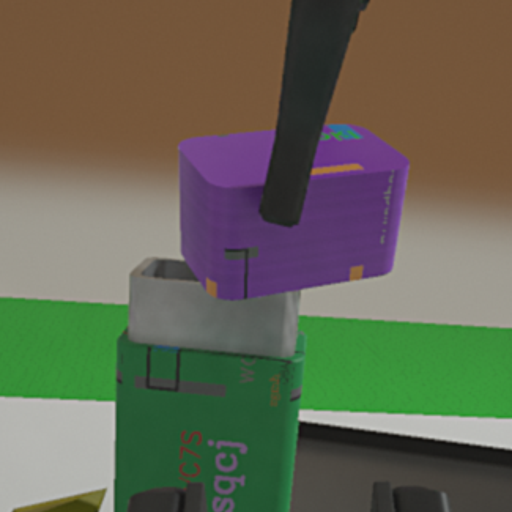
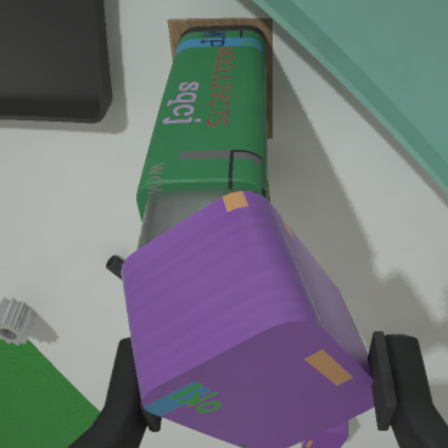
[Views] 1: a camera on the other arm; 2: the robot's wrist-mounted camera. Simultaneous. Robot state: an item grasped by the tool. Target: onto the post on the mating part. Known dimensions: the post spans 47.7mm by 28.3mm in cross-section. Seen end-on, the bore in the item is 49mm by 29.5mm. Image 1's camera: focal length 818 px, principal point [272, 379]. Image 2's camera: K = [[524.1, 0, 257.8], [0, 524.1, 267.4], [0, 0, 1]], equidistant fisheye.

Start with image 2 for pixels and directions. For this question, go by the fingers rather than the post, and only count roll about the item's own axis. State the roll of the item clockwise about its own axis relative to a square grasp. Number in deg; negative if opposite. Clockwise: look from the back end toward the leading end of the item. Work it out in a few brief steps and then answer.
Across its leading end, its midline runs from [182, 320] to [307, 249]
Square in the fingers, that would run from [169, 303] to [313, 269]
So it's rolled about 27° counterclockwise
Final answer: -27
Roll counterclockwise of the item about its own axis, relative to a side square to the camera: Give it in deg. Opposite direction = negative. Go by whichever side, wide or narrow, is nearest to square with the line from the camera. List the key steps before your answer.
Across its leading end, its midline runs from [182, 320] to [307, 249]
Square to the camera, that would run from [171, 309] to [313, 262]
So it's rolled about 19° counterclockwise
Final answer: +19
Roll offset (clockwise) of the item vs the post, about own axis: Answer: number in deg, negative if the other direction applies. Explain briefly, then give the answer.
Across its leading end, its midline runs from [182, 320] to [307, 249]
Matched to the post, that would run from [169, 303] to [313, 269]
So it's rolled about 27° counterclockwise
Final answer: -27
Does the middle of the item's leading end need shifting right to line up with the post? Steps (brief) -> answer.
Leading end at [242, 286], post at [202, 305]
Gap along the axis ≈ 8.5 mm
Pushed straight on, it lands at [243, 257]
Its miss has a component of 37.6 px right
Scale that way ≈ 4.03 px/mm
Offset = 37.6 / 4.03 = 9.3 mm
Final answer: No
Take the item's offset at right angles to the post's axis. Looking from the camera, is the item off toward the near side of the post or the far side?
Near side
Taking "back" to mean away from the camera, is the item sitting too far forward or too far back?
too far forward
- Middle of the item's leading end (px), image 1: [286, 258]
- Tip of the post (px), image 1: [219, 273]
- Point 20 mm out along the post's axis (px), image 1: [224, 203]
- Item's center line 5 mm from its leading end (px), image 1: [287, 242]
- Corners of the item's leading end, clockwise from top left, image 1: [174, 244], [346, 221], [402, 273], [214, 304]
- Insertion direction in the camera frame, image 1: [-0.08, 0.94, 0.34]
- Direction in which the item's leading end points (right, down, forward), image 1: [-0.05, 0.81, 0.59]
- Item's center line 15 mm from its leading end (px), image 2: [260, 341]
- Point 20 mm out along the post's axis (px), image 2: [197, 372]
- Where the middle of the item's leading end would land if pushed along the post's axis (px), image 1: [283, 289]
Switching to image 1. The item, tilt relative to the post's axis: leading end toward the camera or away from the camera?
Away
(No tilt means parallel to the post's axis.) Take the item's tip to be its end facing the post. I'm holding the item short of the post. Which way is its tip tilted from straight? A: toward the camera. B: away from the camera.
B
